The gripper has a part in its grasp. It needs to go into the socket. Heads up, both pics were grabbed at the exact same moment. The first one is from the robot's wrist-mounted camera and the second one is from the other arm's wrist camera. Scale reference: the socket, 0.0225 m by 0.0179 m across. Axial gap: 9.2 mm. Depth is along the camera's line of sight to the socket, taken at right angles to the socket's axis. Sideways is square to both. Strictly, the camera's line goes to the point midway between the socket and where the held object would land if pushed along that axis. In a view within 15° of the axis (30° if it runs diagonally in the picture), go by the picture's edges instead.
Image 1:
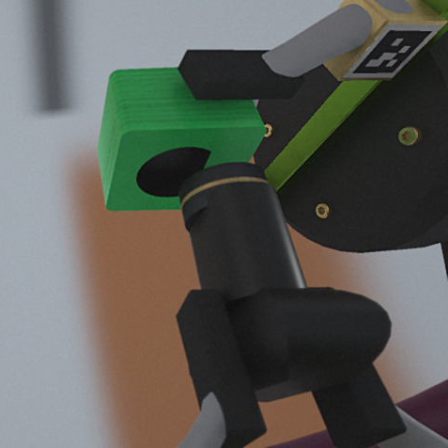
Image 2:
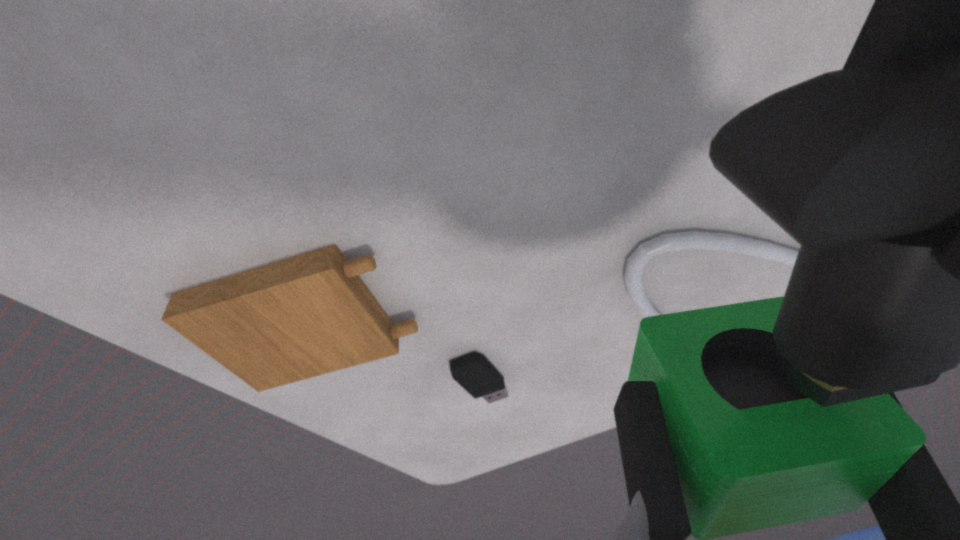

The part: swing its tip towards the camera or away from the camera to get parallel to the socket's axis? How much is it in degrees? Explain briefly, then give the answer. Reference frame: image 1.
If it were straight, the part would be seen about 56° from end-on
It's seen about 61° from end-on
Its rear end leans 61 - 56 = 5° away from the camera, so its tip points towards the camera
Answer: away, 5°
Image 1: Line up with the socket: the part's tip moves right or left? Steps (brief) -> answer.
Tip at (222, 184), socket at (177, 173)
Gap along the axis ≈ 9.2 mm
Pushed straight in, it lands at (212, 157)
Its miss has a component of 38.8 px right
Scale that way ≈ 3.96 px/mm
Offset = 38.8 / 3.96 = 9.8 mm
Answer: left
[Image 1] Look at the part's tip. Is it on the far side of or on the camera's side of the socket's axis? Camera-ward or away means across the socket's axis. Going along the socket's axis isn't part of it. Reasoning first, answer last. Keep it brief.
Image 1: tip at (222, 184), socket at (177, 173)
Image 2: tip at (849, 367), socket at (765, 372)
Let g be the gap along the axis, d the offset away from image 1's camera, and s the offset to the right in image 1
s ≈ 9.8 mm
In image 1 it looks 5.5 mm out along the axis: 0.81 g + 0.59 d - 0.03 s = 5.5
In image 2 it looks 6.6 mm out along the axis: 0.7 g - 0.68 d - 0.2 s = 6.6
Solving: g = 9.3 mm, d = -3.0 mm
Answer: camera's side
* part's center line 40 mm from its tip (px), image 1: (264, 346)
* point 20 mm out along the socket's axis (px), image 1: (194, 235)
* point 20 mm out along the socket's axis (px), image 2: (804, 293)
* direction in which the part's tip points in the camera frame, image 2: [0.15, 0.76, 0.63]
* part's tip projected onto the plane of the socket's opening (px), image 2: (826, 400)
